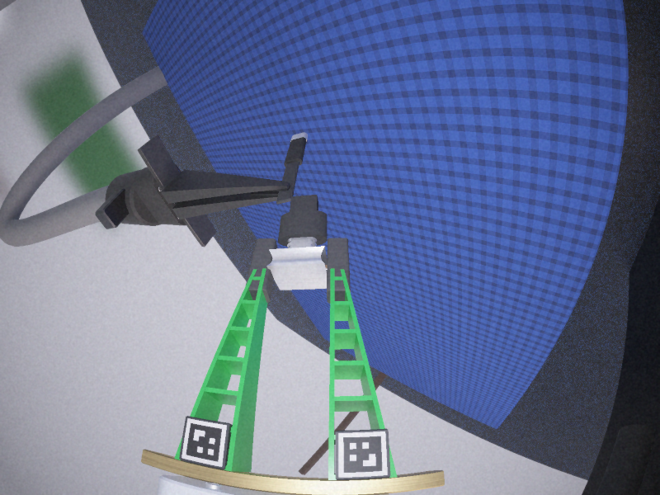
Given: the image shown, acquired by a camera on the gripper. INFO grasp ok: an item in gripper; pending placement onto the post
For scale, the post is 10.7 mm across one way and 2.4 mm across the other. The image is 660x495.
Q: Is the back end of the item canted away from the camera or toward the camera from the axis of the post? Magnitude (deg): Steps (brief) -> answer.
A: If it were straight, the item would be seen about 36° from end-on
It's seen about 47° from end-on
Its back end leans 47 - 36 = 11° away from the camera, so its leading end points toward the camera
Final answer: 11 deg away

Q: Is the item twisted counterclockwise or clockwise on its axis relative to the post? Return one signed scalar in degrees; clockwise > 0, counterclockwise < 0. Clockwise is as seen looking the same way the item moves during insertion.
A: 9

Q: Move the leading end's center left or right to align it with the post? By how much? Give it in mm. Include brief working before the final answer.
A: Leading end at (305, 199), post at (284, 201)
Gap along the axis ≈ 1.8 mm
Pushed straight on, it lands at (305, 197)
Its miss has a component of 20.1 px right
Scale that way ≈ 1.61 px/mm
Offset = 20.1 / 1.61 = 12.5 mm
Final answer: 12.5 mm left

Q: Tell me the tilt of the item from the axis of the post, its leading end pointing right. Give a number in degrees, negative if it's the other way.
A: -3

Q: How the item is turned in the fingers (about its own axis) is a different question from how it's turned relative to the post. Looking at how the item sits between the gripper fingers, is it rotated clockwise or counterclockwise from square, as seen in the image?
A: Counterclockwise

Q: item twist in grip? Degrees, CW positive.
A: -4°

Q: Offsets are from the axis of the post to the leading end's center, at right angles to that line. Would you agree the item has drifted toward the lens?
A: Yes

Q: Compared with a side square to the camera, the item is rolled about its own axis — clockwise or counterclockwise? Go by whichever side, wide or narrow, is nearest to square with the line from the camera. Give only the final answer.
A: Counterclockwise

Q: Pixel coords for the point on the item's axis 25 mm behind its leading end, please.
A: (302, 232)

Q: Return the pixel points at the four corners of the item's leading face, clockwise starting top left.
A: (291, 196), (317, 194), (318, 202), (293, 204)

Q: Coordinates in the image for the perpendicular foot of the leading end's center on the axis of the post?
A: (283, 203)

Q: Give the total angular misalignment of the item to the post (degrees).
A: 11
